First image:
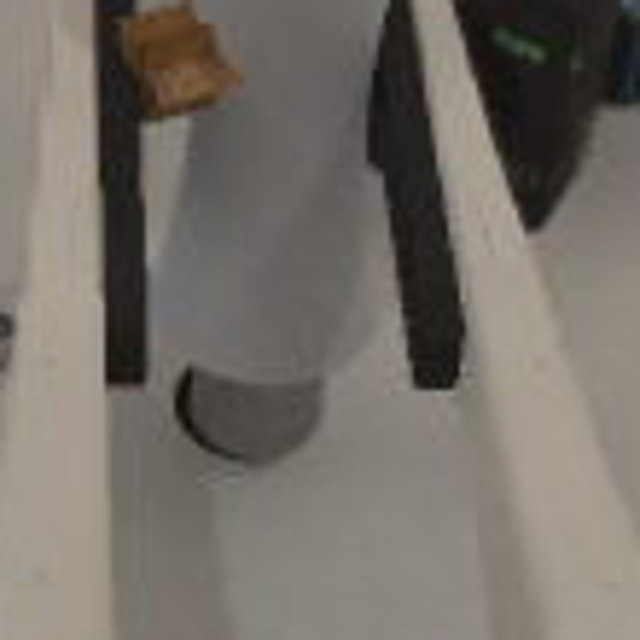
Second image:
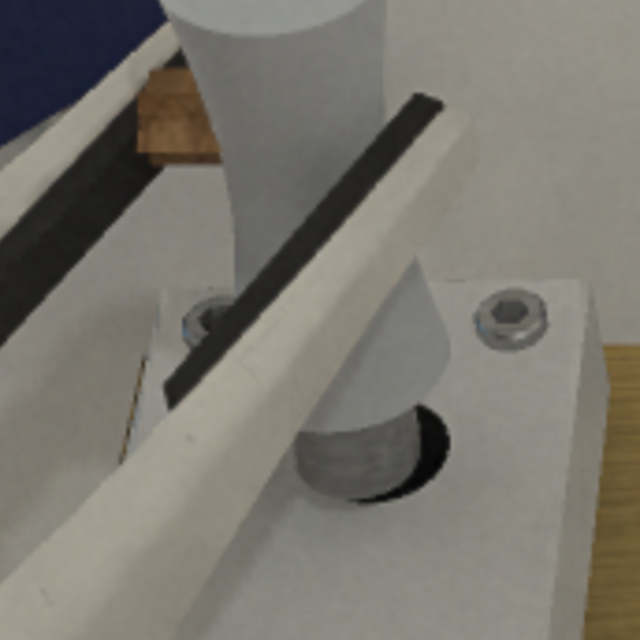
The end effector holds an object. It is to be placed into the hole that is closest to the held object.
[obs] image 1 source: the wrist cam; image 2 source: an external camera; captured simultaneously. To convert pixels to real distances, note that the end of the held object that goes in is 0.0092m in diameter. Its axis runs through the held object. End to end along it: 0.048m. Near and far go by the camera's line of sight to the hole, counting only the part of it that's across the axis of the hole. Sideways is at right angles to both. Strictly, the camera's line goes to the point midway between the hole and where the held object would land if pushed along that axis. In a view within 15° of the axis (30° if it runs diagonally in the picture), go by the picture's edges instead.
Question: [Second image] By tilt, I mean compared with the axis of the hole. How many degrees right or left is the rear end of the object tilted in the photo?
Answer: 2.7° right.
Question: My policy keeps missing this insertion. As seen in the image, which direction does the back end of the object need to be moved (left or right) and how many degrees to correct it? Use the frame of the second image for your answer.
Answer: Left, 2.7 degrees
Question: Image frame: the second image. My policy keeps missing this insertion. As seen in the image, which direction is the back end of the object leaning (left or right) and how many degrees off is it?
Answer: Right, 2.7 degrees
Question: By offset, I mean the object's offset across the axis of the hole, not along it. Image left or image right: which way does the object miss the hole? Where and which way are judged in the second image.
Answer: Image left
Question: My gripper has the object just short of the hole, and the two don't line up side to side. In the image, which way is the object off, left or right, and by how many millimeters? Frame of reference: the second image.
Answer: Left, 1.6 mm
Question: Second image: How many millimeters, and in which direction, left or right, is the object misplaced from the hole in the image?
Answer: 1.6 mm, left
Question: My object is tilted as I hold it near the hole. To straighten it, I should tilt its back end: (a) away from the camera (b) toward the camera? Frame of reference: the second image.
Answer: b
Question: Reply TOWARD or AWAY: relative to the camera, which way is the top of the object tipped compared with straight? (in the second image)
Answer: AWAY
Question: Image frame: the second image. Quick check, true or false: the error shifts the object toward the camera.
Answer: True
